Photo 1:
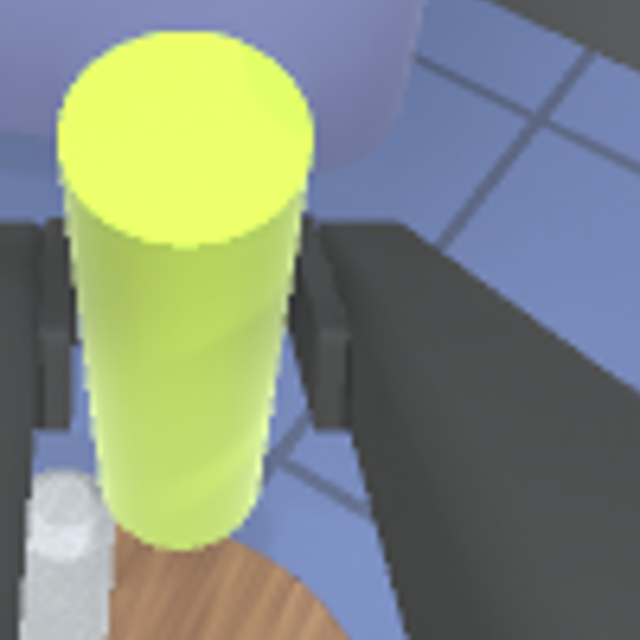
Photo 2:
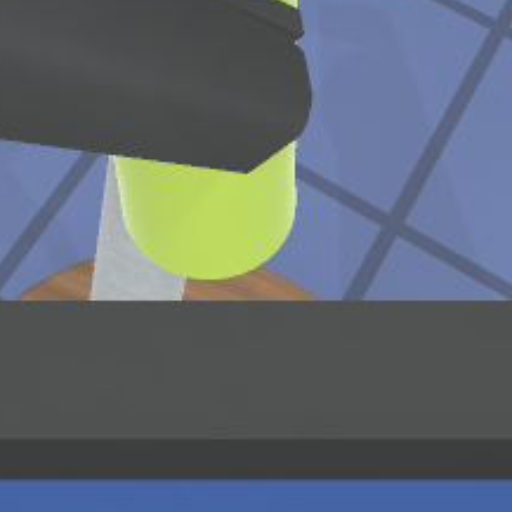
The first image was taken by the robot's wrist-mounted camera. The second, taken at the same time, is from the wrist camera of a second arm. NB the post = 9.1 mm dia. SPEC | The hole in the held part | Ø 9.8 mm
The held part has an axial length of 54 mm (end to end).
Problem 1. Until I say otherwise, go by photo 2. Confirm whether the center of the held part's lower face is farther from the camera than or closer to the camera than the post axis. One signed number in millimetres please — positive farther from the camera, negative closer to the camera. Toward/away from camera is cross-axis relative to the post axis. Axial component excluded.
-9
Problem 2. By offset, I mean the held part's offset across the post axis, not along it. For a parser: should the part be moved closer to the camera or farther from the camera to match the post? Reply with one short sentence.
It should be moved farther from the camera.
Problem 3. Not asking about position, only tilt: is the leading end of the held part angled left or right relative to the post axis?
Right
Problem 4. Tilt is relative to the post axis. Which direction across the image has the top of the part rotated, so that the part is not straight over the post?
Left
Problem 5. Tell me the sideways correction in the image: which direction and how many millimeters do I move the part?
Left, 5 mm
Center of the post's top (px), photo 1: (63, 502)
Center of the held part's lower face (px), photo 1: (179, 474)
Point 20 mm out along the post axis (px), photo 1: (67, 369)
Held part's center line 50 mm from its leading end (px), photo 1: (184, 167)
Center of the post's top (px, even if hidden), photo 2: (169, 104)
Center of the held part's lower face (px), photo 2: (208, 202)
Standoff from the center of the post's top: 1 mm
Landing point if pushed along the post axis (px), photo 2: (206, 210)
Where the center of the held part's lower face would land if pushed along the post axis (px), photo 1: (178, 482)
